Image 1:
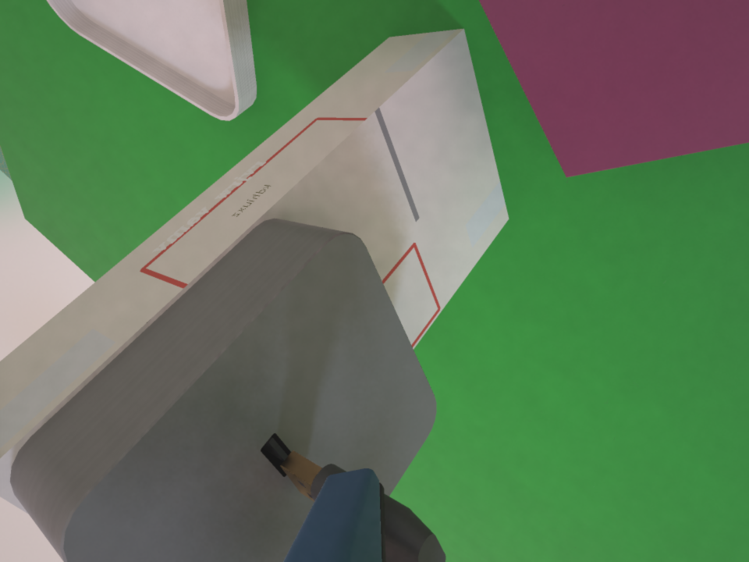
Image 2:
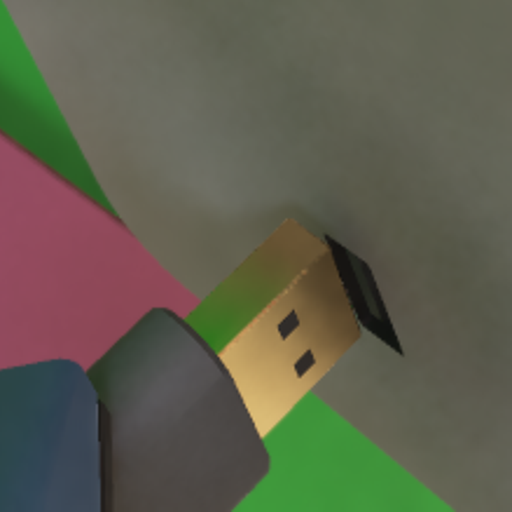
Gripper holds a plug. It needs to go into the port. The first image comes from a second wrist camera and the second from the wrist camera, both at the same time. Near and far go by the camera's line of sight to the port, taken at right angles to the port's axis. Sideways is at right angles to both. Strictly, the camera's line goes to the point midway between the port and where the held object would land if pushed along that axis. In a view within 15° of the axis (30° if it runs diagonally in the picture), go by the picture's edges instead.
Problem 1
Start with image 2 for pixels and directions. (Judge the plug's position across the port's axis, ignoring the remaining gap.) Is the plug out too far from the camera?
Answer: No

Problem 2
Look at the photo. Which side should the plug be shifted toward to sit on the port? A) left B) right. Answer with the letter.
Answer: B

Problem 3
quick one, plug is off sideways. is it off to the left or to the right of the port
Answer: to the left
